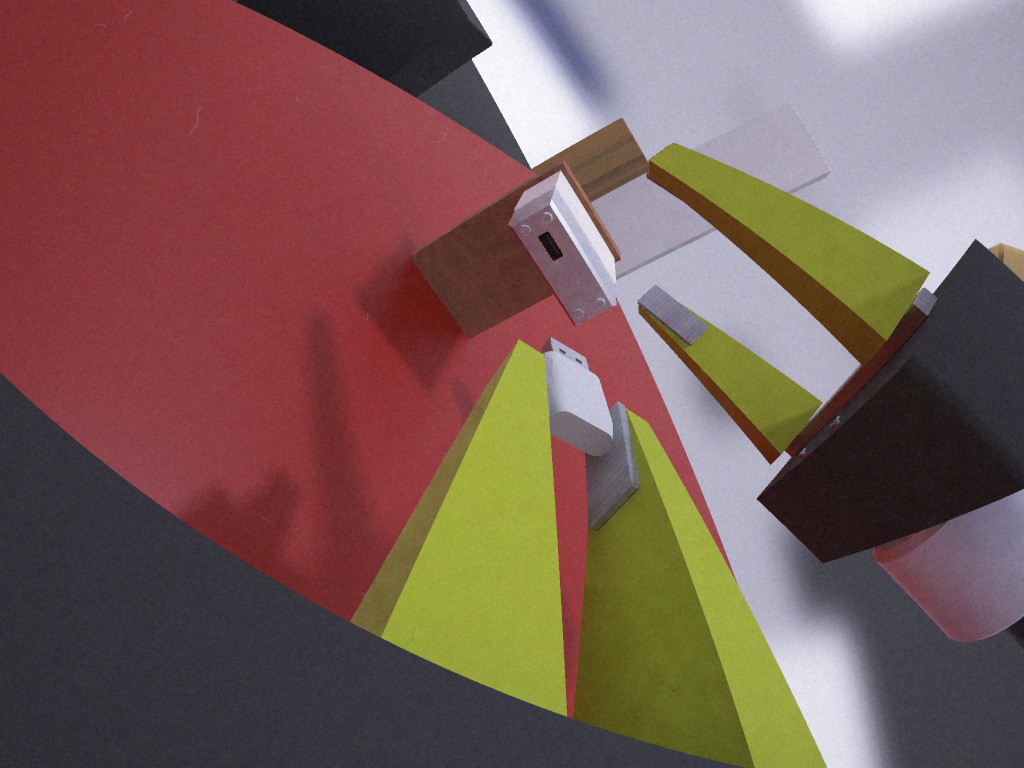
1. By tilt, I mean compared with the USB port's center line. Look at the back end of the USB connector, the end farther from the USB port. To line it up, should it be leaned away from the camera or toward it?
Away
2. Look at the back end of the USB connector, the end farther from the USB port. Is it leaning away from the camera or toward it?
Toward it
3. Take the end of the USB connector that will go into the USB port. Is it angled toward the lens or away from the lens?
Away from the lens
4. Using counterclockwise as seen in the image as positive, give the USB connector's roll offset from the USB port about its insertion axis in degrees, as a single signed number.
25
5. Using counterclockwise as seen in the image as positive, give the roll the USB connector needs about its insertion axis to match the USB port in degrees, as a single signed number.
-25
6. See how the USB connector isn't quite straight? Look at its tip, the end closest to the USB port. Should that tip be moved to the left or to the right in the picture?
Right
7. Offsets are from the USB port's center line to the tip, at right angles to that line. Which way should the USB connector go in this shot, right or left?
It should go left.
